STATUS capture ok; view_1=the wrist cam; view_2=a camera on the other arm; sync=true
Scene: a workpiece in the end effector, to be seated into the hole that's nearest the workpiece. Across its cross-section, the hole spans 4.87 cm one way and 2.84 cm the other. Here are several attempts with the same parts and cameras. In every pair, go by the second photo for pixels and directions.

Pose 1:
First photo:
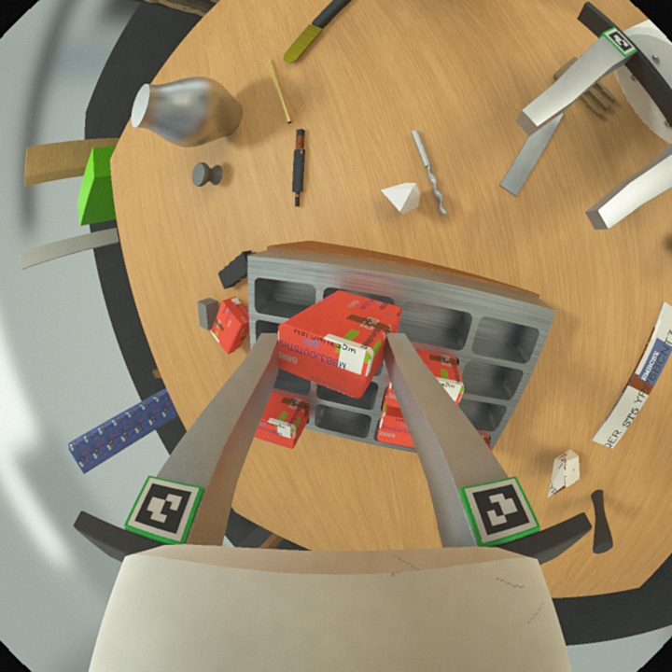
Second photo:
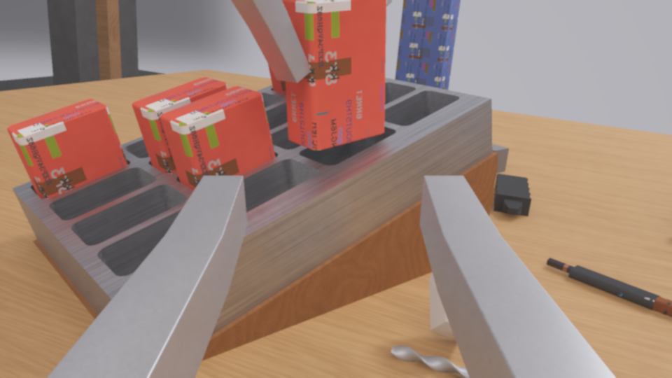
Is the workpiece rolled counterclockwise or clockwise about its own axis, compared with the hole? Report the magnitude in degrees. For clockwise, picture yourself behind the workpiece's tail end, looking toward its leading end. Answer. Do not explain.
2.9 degrees clockwise

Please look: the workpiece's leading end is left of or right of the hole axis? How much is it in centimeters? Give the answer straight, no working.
0.52 cm left

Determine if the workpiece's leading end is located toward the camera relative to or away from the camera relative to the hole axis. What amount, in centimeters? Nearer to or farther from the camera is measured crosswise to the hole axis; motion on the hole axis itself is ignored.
0.46 cm toward

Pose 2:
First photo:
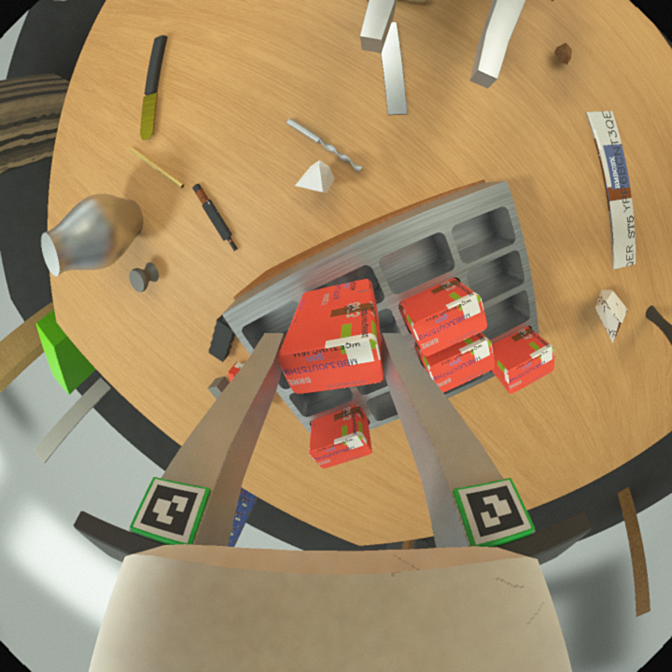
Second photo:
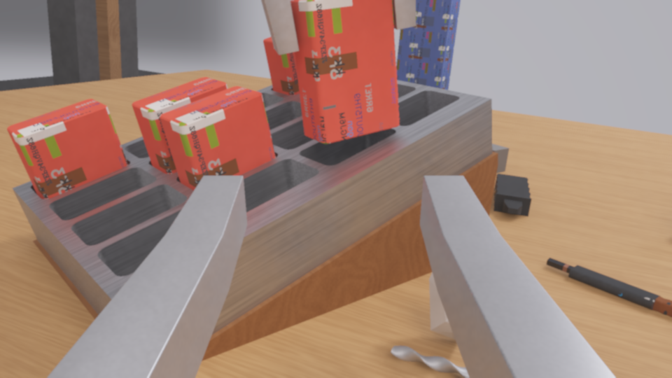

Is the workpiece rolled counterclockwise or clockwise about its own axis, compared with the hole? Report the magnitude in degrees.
11.9 degrees clockwise

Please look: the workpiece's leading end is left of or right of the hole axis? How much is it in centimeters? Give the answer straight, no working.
0.29 cm right

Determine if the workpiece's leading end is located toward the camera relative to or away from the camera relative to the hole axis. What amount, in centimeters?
0.28 cm away

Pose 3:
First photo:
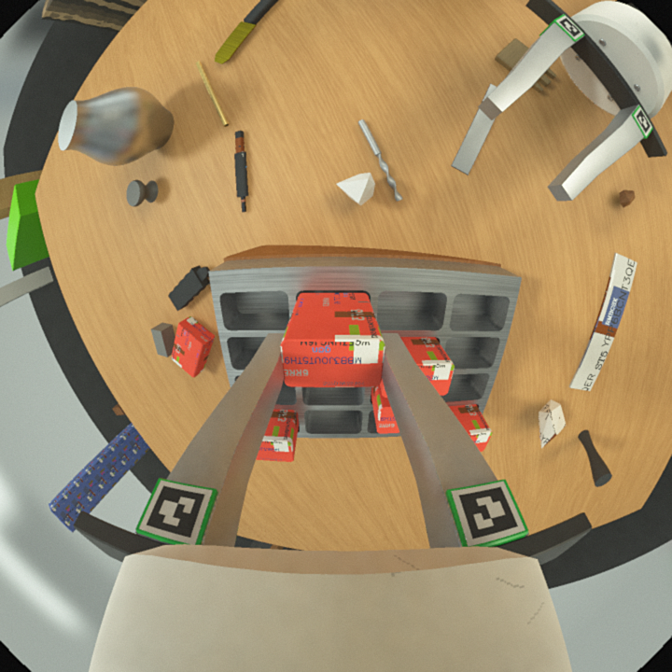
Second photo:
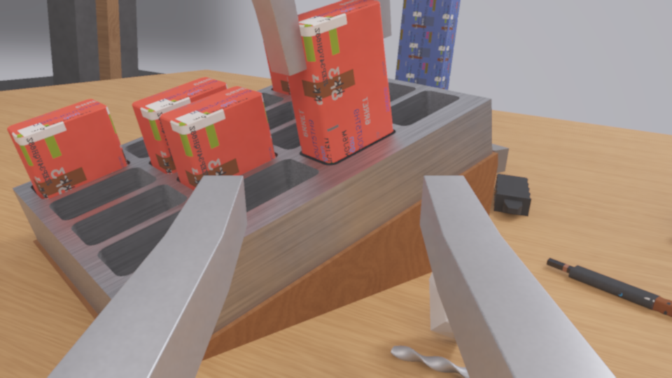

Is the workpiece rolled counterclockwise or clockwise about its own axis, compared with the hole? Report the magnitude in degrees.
0.0 degrees

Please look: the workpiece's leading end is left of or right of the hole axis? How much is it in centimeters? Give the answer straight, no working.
0.00 cm

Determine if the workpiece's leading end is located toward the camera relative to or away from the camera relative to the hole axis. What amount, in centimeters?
0.00 cm

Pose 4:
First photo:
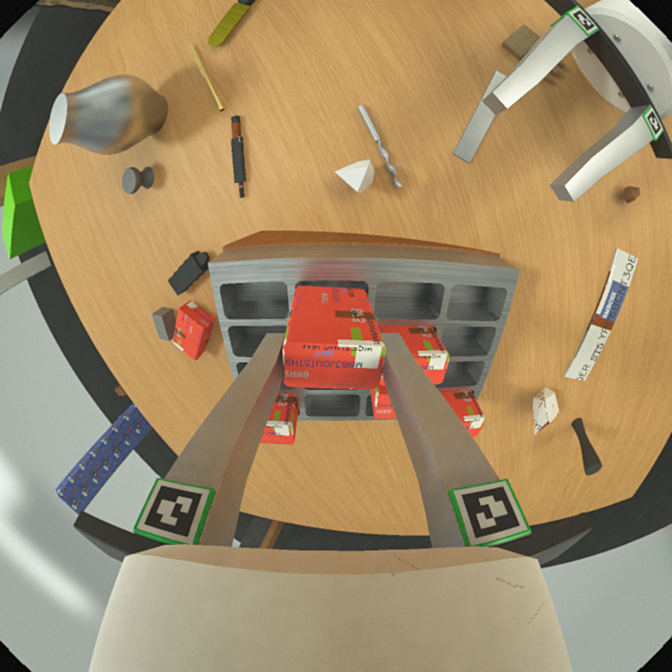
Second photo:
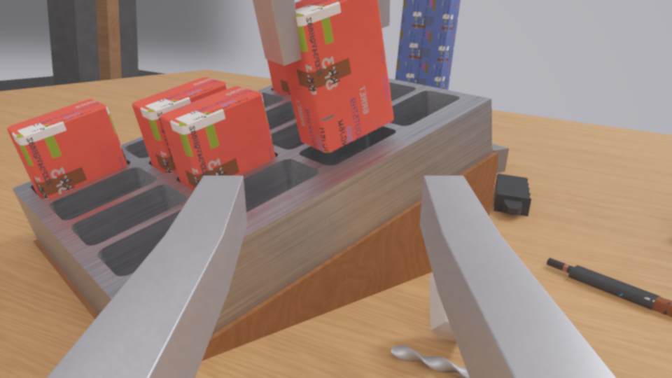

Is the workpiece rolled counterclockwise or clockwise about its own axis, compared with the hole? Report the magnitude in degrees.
4.4 degrees clockwise

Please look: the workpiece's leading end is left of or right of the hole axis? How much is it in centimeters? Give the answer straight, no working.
0.06 cm right

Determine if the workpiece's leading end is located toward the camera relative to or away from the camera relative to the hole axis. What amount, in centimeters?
0.13 cm away

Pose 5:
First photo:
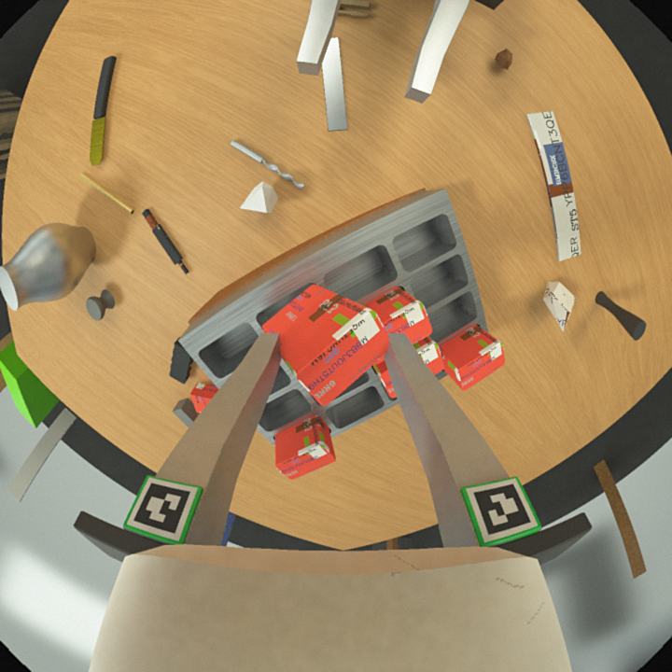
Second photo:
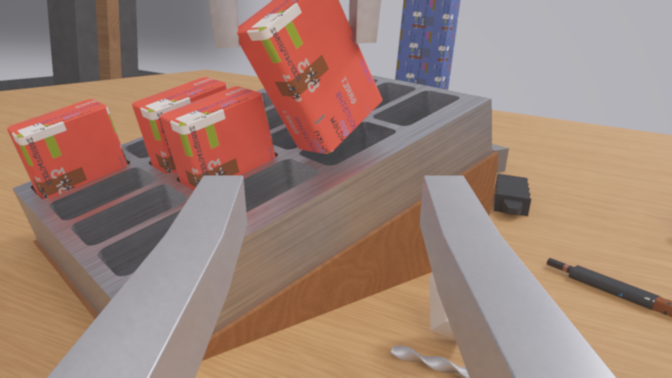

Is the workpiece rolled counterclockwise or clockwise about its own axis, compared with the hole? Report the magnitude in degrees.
4.0 degrees counterclockwise

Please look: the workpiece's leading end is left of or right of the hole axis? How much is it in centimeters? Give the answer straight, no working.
0.24 cm left

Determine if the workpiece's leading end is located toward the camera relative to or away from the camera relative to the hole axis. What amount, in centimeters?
0.18 cm toward

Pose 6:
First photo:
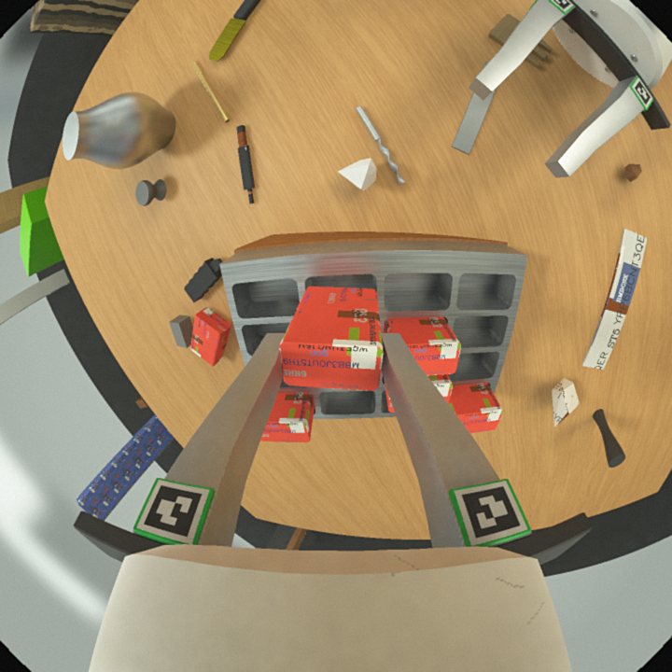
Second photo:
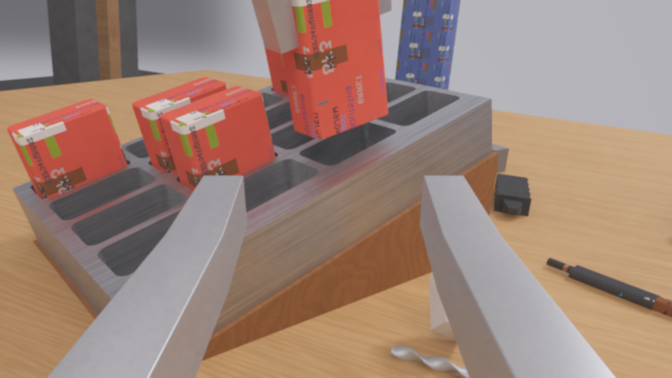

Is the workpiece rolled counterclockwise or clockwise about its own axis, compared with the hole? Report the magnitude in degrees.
4.2 degrees clockwise

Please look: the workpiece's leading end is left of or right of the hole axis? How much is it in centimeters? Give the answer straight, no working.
0.18 cm left

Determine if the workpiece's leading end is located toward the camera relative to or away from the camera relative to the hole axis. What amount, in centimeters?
0.24 cm away
